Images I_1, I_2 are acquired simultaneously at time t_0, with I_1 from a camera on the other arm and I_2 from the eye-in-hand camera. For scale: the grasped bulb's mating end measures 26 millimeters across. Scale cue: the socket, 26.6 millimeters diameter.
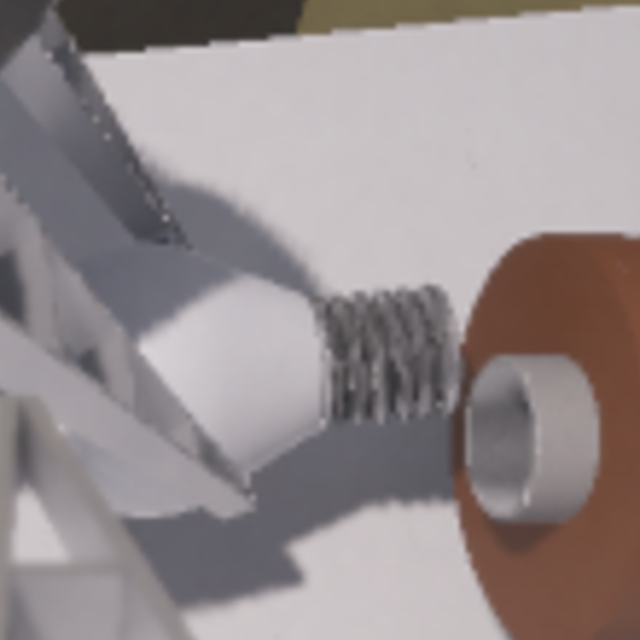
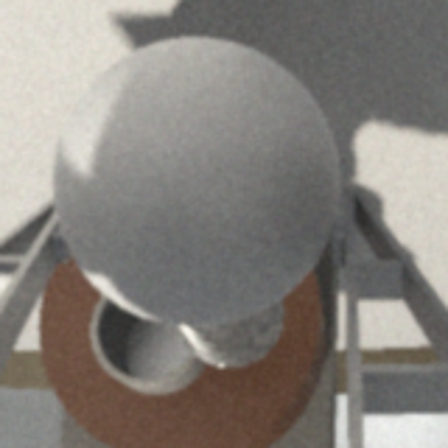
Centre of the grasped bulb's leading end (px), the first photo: (443, 349)
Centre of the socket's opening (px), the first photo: (499, 438)
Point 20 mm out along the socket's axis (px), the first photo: (396, 439)
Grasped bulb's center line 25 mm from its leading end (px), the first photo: (313, 362)
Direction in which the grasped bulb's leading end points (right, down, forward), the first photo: [0.99, -0.10, 0.05]
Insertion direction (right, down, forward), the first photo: [0.98, -0.01, 0.22]
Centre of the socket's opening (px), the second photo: (146, 327)
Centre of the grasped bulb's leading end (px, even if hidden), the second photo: (232, 320)
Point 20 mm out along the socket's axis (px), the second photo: (123, 305)
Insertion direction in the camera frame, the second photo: [0.04, 0.40, 0.91]
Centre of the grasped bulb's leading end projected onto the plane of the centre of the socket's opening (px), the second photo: (234, 324)
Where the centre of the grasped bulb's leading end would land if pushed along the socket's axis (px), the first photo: (462, 349)

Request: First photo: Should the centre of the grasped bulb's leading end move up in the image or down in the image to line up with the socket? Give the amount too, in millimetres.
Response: 16.6 mm down

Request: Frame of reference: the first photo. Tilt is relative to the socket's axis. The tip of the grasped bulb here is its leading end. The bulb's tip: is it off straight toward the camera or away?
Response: Toward, by 9.7°.

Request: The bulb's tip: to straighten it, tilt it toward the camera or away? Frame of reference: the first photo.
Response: Away, by 9.7°.

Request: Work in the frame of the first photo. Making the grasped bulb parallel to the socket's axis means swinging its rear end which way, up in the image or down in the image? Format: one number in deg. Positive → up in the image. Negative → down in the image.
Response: 5.5

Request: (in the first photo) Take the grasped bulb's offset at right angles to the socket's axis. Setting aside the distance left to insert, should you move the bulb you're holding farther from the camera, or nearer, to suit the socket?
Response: Nearer

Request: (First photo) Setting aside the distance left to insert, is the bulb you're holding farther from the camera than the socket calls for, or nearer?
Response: Farther

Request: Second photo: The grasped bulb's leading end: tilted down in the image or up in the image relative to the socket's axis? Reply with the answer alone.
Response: Down
